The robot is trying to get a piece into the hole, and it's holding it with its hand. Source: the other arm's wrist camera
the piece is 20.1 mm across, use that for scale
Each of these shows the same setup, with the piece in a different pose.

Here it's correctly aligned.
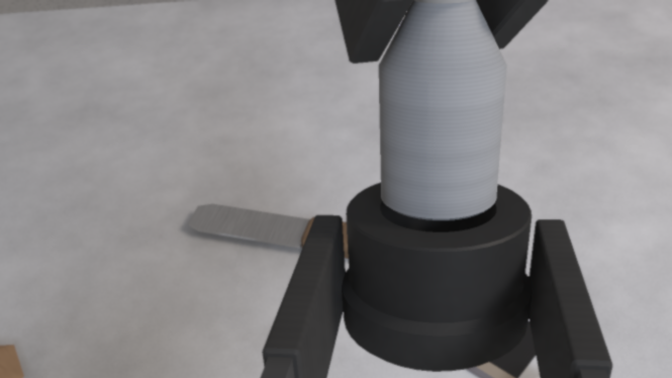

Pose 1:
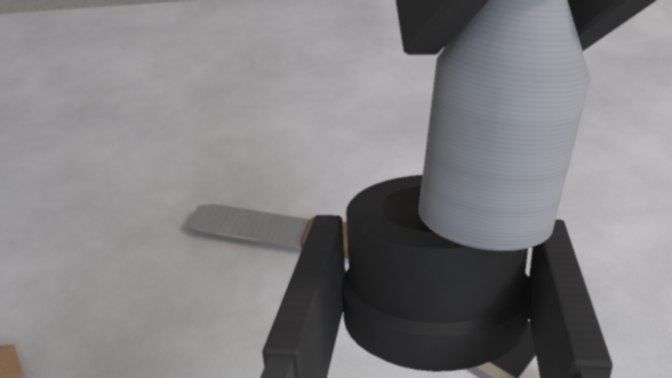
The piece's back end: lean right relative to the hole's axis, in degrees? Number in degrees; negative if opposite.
6
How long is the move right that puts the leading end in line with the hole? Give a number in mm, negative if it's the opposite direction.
-7.6
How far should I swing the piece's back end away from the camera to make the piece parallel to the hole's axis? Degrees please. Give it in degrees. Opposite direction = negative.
1
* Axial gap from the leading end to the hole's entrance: 5.2 mm

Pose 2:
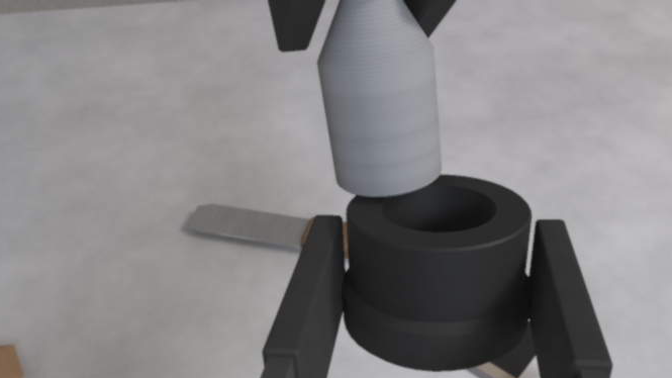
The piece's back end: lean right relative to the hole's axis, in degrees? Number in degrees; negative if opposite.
-5
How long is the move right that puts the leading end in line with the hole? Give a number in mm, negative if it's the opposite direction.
9.0
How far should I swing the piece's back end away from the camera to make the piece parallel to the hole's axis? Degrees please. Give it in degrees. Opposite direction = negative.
2
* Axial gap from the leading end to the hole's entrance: 1.8 mm

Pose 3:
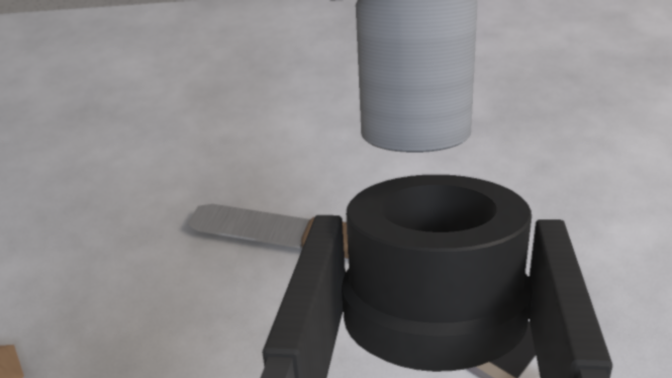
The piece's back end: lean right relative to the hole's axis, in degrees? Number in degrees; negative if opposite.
0
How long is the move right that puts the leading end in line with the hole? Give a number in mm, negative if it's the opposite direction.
4.2
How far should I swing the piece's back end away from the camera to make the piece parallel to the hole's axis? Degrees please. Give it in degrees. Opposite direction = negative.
1
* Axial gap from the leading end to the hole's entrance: 9.6 mm

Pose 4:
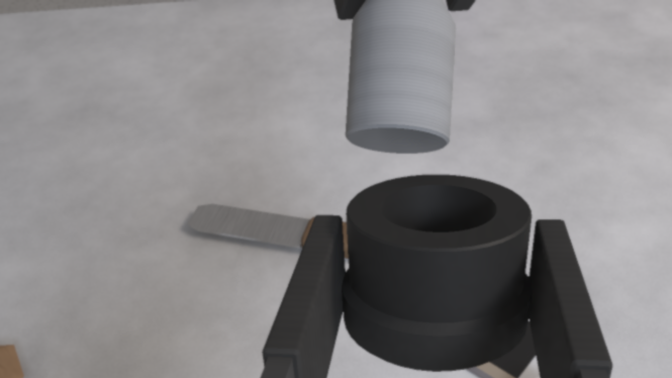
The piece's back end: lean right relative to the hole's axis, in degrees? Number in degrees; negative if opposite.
3
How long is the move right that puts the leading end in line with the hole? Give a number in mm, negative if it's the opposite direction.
7.7
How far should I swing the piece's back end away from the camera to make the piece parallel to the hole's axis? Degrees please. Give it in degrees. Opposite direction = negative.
-33
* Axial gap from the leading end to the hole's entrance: 6.6 mm

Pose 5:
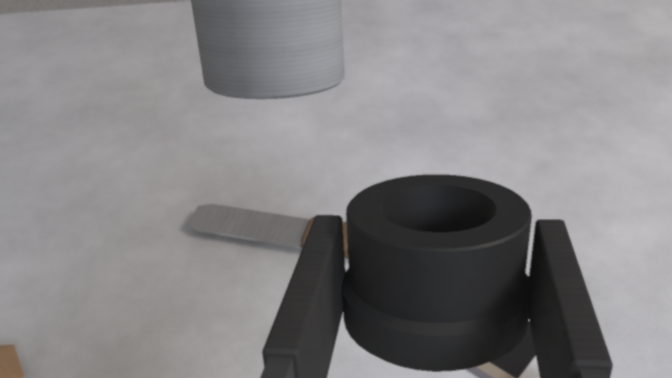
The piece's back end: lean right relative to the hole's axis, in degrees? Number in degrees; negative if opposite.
0
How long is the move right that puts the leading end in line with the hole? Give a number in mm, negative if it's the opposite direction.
25.2
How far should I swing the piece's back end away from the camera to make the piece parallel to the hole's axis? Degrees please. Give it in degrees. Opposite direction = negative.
0
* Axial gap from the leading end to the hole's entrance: 24.1 mm

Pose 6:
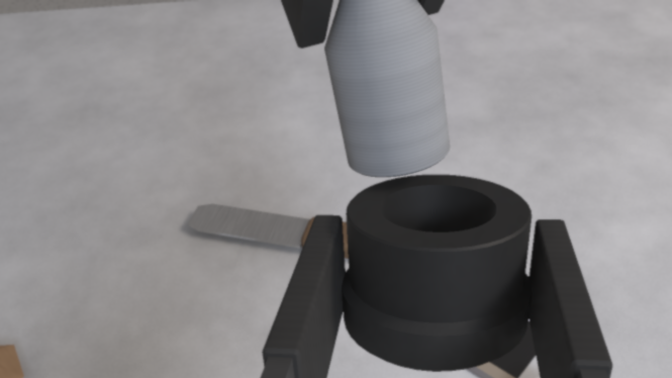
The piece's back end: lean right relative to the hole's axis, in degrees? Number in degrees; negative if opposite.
-8
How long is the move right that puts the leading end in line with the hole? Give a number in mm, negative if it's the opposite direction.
7.3
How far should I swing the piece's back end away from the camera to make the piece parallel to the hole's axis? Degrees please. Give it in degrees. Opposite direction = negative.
4
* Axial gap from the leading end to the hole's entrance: 3.8 mm

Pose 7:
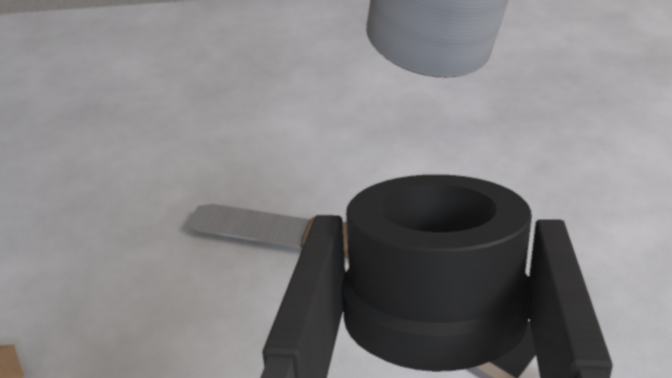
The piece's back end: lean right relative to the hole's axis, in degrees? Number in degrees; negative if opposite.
12
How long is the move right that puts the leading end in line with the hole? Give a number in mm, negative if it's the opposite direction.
2.3
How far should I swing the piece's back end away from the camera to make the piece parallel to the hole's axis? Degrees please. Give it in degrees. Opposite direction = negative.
21
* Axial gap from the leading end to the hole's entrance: 27.3 mm
